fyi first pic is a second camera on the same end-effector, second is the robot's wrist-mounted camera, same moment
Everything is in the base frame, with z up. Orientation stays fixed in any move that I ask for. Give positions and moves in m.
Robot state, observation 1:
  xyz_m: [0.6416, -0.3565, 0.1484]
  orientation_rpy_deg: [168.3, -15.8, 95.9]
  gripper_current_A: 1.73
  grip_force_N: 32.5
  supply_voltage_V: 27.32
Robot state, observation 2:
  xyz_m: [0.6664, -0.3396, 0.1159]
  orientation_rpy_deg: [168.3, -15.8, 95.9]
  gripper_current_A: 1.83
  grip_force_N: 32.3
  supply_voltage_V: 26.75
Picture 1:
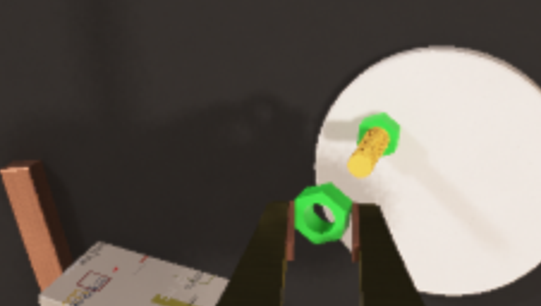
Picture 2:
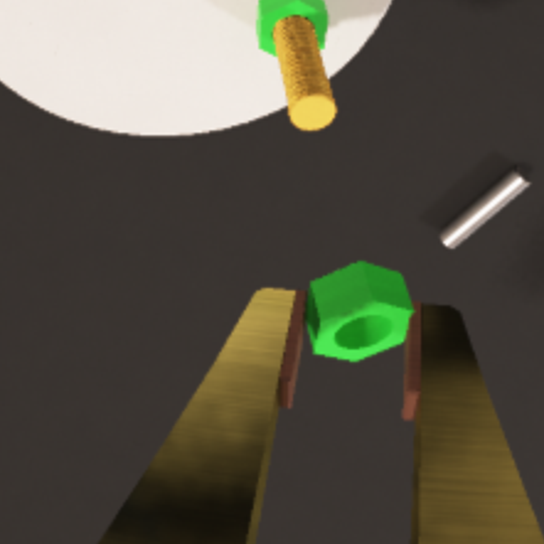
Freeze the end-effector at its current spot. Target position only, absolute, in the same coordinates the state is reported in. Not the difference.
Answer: [0.6664, -0.3396, 0.1159]
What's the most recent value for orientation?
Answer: [168.3, -15.8, 95.9]
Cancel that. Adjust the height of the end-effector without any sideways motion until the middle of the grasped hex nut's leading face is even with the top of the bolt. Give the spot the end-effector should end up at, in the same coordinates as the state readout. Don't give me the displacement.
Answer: [0.6664, -0.3396, 0.0812]
